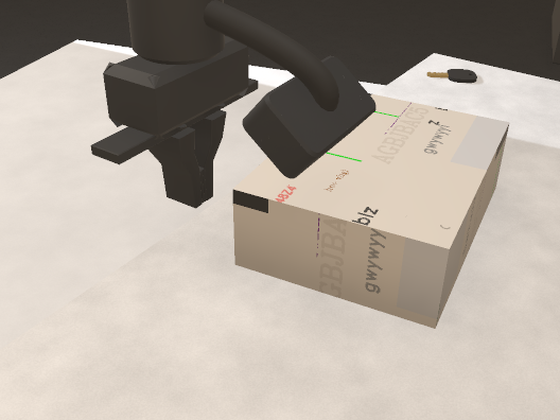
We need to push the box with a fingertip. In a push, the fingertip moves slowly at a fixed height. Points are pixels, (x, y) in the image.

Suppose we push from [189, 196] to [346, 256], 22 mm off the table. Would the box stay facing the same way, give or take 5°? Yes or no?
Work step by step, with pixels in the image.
In the image, it goes mostly right.
The center of mass is at [382, 188]. Projected to the push's height, it's at [381, 193].
The push's line passes below the center of mass.
Pushing right, below the center of mass, turns it counterclockwise.
Answer: No
